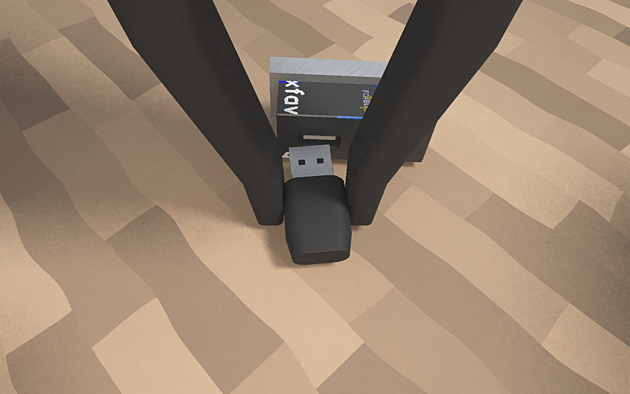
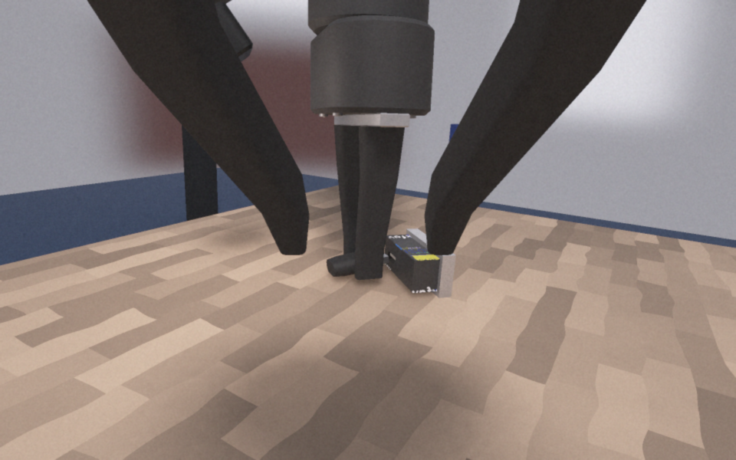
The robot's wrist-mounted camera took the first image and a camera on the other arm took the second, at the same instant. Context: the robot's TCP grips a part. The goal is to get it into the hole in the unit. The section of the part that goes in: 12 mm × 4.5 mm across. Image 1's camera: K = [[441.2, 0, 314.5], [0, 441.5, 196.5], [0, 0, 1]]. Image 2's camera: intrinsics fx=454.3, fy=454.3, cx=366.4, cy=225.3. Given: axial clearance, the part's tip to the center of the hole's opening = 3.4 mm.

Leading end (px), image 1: (309, 149)
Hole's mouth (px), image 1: (319, 141)
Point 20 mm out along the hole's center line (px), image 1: (319, 195)
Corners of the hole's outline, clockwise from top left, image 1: (298, 134), (341, 136), (339, 148), (298, 146)
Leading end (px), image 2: (384, 256)
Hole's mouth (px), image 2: (391, 258)
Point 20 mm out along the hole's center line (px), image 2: (359, 259)
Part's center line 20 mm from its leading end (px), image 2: (353, 263)
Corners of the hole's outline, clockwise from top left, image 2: (388, 250), (395, 257), (395, 265), (387, 258)
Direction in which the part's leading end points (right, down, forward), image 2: [0.92, -0.16, 0.36]
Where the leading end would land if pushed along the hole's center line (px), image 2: (389, 256)
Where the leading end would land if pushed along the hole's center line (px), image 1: (309, 141)

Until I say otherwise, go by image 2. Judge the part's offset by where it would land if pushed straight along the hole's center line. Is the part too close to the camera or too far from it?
Too far

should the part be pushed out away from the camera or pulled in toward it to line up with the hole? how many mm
pulled in toward the camera, 2.8 mm

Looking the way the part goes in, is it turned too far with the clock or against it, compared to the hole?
Against it

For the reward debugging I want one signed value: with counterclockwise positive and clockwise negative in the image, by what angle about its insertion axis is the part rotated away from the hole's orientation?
3.1°

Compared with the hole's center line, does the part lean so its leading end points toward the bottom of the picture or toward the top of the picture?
Up

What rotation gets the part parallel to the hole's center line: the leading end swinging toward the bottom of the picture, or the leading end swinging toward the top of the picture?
Down

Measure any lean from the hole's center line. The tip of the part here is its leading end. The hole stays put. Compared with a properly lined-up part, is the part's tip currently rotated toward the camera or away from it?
The tip is rotated 3.3° away from the camera.

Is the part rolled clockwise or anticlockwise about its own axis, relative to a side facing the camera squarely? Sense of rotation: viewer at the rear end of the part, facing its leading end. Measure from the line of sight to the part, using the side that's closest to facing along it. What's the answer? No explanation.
Clockwise

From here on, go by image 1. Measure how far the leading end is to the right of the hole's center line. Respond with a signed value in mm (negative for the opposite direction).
-3.0

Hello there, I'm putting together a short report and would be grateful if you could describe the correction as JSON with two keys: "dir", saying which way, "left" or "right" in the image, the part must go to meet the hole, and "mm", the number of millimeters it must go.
{"dir": "right", "mm": 3.0}

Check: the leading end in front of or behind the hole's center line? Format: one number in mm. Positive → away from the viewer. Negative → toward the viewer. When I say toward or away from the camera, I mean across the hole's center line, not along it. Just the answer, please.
-0.1
